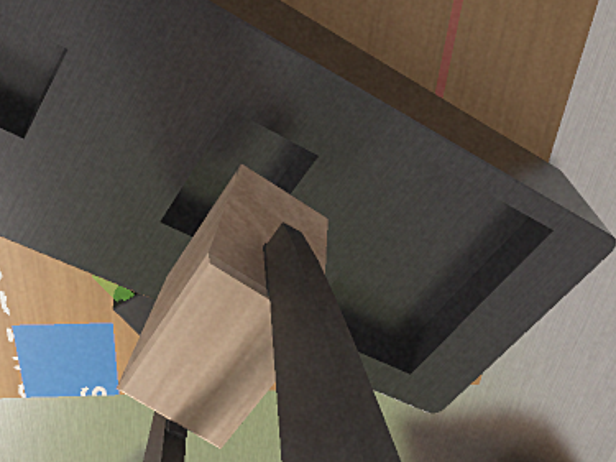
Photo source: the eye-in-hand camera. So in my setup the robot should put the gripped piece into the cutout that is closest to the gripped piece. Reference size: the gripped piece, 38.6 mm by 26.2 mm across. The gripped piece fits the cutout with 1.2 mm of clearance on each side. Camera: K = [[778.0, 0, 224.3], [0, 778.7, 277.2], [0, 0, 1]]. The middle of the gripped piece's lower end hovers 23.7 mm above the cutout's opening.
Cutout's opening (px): [237, 189]
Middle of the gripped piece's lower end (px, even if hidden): [245, 246]
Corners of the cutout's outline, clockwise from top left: [231, 109], [318, 155], [242, 259], [159, 222]
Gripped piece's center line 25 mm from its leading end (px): [233, 289]
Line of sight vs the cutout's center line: 32 degrees
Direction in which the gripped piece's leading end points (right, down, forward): [0.14, -0.44, 0.89]
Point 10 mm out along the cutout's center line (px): [239, 208]
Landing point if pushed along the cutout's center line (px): [238, 199]
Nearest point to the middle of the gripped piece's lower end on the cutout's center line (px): [243, 236]
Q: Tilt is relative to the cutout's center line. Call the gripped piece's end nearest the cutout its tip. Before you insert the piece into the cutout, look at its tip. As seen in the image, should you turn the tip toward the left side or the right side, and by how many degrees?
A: The left side, 10 degrees
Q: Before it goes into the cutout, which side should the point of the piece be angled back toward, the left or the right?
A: It should be angled back toward the left.
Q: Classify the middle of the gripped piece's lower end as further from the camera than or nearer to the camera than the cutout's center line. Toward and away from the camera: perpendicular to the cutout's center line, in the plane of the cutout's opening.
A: Further
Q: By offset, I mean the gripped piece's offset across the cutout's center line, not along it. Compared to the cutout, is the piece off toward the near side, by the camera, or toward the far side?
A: Toward the far side, 3.3 mm.
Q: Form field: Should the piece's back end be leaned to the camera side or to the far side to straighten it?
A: The back end should be leaned 13° to the far side.
